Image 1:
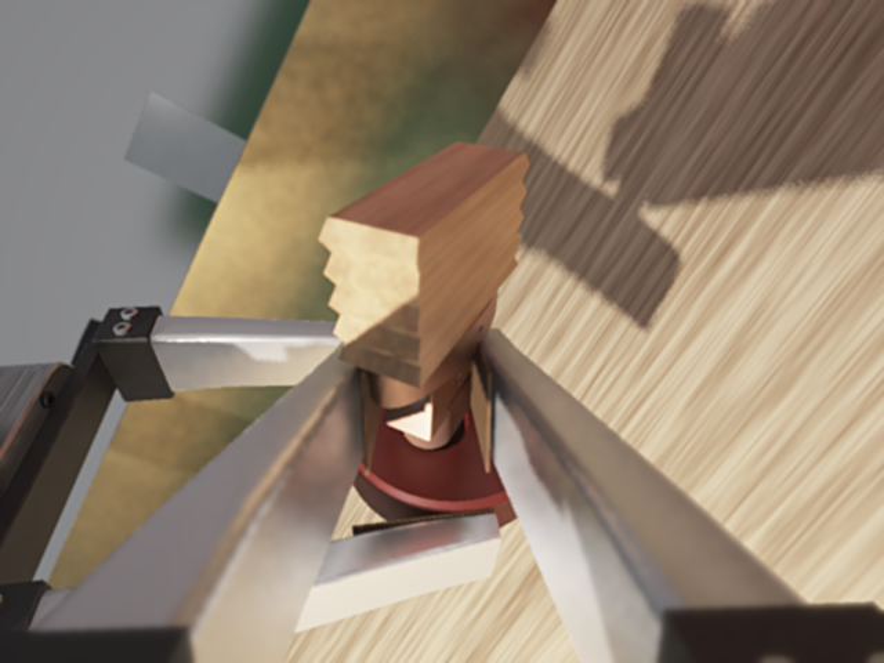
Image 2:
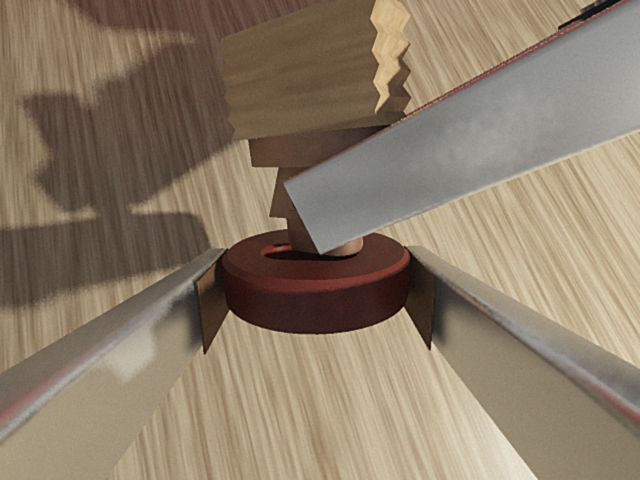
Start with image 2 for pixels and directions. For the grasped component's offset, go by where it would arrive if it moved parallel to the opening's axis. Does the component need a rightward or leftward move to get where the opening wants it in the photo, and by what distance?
Leftward, 5.5 mm

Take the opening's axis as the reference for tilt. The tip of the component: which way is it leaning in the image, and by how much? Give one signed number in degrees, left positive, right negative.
-4°

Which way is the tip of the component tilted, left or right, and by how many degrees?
Right, 4 degrees

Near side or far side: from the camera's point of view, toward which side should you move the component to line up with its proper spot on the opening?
Near side

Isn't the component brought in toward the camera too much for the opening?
No

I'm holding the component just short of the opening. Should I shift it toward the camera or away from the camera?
I should shift it toward the camera.
